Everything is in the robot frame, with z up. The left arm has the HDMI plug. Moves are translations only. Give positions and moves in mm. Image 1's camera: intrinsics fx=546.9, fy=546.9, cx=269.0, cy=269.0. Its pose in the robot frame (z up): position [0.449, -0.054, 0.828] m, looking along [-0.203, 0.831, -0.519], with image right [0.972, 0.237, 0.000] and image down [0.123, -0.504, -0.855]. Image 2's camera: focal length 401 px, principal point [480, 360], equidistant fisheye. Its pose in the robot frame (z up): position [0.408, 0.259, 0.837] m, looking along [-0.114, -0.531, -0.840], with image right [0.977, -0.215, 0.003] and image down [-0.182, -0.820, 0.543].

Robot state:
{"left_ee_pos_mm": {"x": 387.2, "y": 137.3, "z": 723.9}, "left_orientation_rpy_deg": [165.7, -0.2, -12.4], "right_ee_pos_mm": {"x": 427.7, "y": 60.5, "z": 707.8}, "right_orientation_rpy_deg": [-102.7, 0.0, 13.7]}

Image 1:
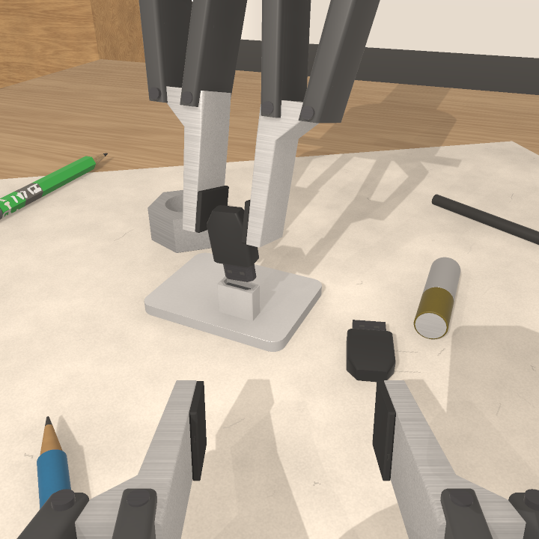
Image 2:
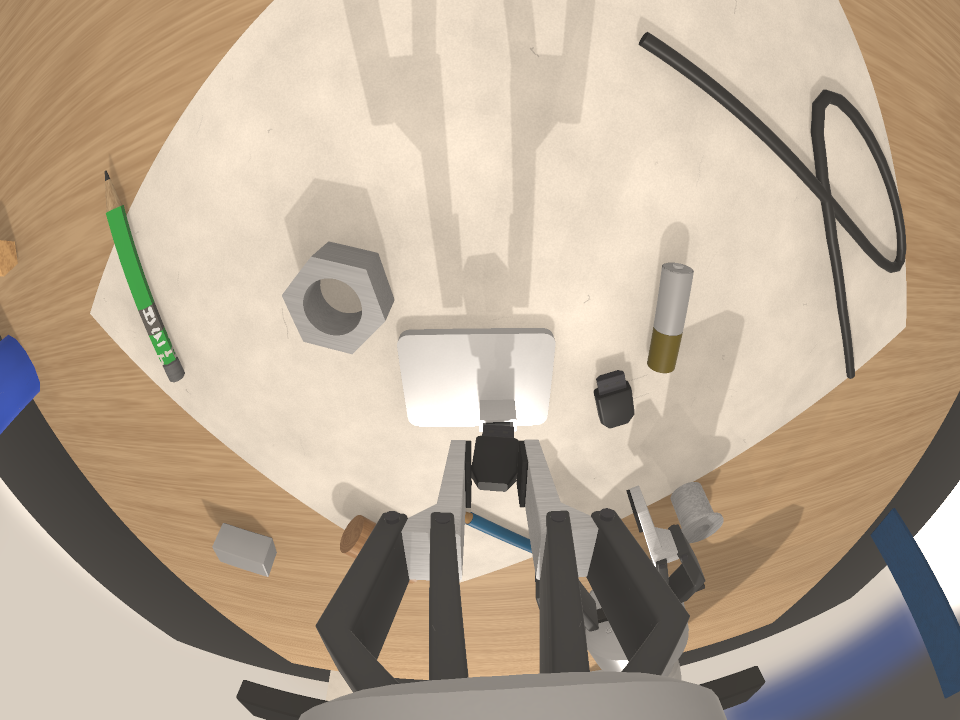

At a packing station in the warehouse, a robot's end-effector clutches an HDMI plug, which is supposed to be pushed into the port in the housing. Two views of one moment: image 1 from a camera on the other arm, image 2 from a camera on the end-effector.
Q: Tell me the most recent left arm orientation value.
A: [165.7, -0.2, -12.4]

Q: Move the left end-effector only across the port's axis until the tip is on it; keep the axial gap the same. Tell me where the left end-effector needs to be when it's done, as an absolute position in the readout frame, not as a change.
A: {"x": 386.7, "y": 136.5, "z": 723.9}
